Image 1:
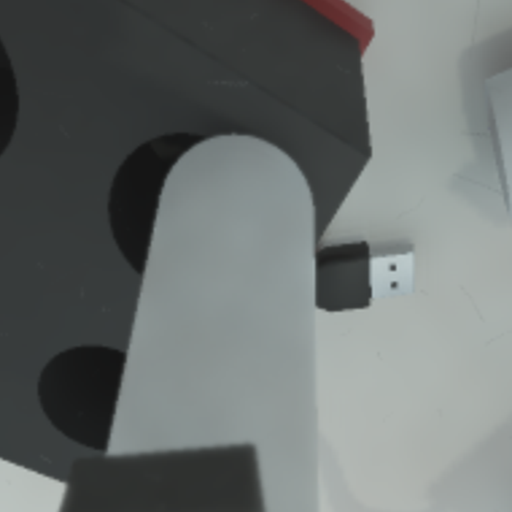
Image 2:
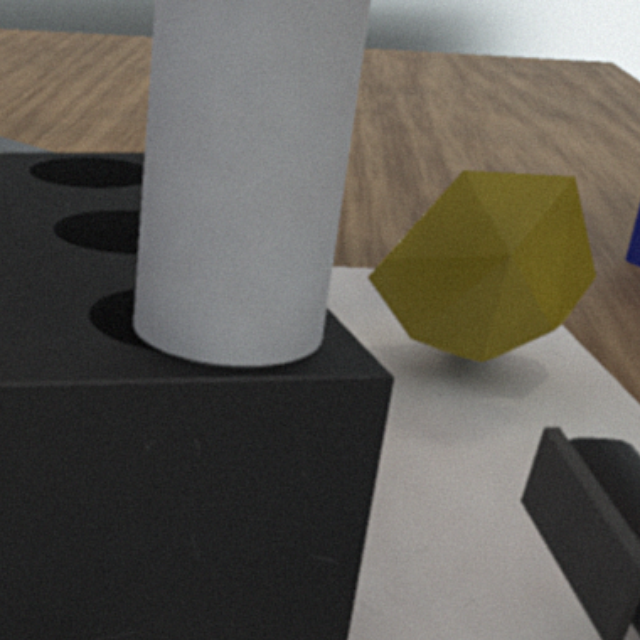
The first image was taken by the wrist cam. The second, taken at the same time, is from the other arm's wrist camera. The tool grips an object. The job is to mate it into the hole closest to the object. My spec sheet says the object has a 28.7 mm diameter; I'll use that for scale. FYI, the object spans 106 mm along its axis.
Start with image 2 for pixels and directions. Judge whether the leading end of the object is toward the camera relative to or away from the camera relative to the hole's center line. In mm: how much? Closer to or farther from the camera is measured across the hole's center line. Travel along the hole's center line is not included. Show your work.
Image 2: leading end at (226, 334), hole at (181, 318)
Image 1: leading end at (236, 216), hole at (188, 220)
Let g be the gap along the axis, d the offset away from image 2's camera, and s the offset to the right in image 2
s ≈ 7.1 mm
In image 2 it looks -2.0 mm out along the axis: 0.93 g + 0.36 d - 0.01 s = -2.0
In image 1 it looks 8.7 mm across the axis (right is positive): -0.86 d + 0.52 s = 8.7
Solving: g = 0.2 mm, d = -5.8 mm
=> Toward, 5.8 mm
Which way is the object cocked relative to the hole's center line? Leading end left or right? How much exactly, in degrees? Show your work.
Leading end at (226, 334)
30 mm back along its center line: (246, 140)
If it were straight, that would be at (246, 140)
The difference has a component of 0.0 px right
At about 7.08 px/mm, that's 0.0 / 7.08 = 0.0 mm
Its tail end leans asin(0.0 / 30) = 0° that way
=> 0 deg
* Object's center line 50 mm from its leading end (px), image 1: (220, 387)
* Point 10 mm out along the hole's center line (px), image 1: (183, 249)
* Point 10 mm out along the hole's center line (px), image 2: (187, 258)
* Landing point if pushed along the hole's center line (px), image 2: (226, 335)
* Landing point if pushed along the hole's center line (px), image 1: (236, 216)
